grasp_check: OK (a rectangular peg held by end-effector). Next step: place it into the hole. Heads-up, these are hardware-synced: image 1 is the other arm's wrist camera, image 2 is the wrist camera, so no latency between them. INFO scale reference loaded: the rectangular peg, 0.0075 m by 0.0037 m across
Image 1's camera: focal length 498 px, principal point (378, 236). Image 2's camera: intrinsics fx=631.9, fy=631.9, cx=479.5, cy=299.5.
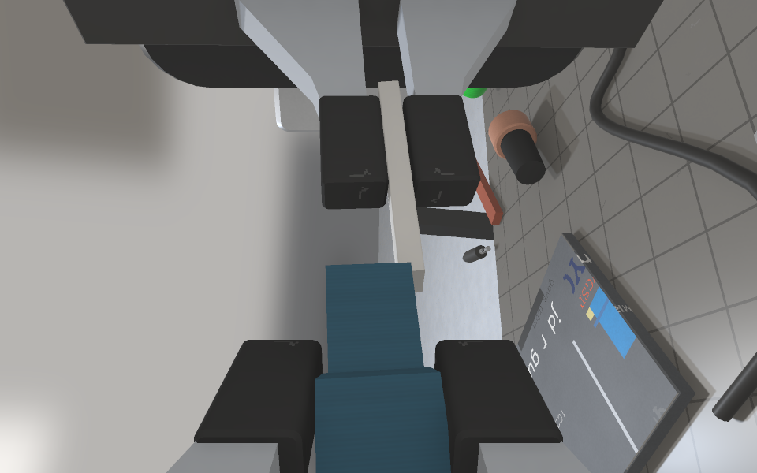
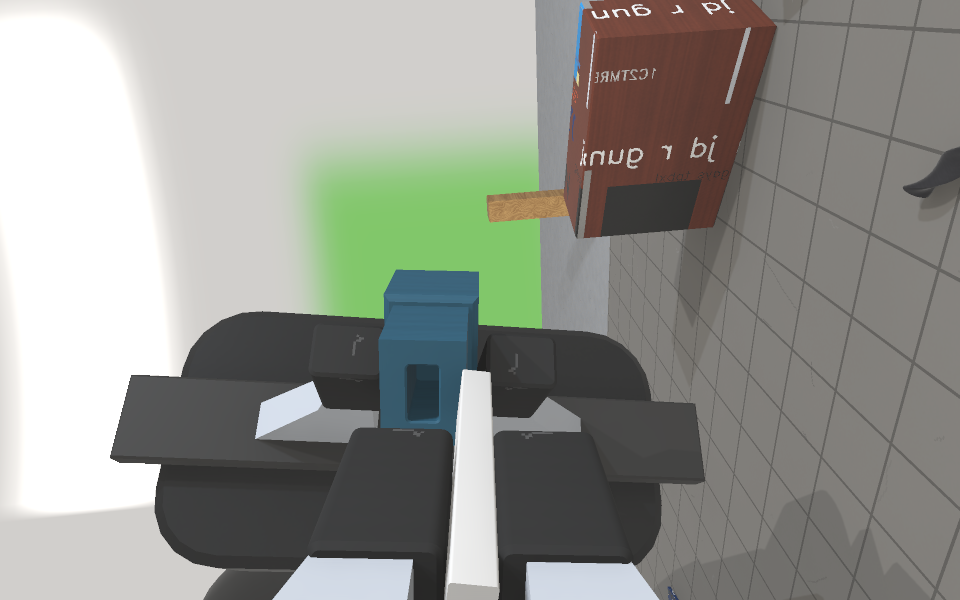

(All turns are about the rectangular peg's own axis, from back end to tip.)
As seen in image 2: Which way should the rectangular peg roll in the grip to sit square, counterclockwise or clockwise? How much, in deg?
counterclockwise, 5°

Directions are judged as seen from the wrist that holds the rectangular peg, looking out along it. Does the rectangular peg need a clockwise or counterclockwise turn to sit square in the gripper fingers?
counterclockwise

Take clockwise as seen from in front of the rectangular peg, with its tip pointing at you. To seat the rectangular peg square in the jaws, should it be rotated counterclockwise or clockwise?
clockwise

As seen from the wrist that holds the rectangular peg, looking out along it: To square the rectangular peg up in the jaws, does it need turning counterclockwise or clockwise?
counterclockwise
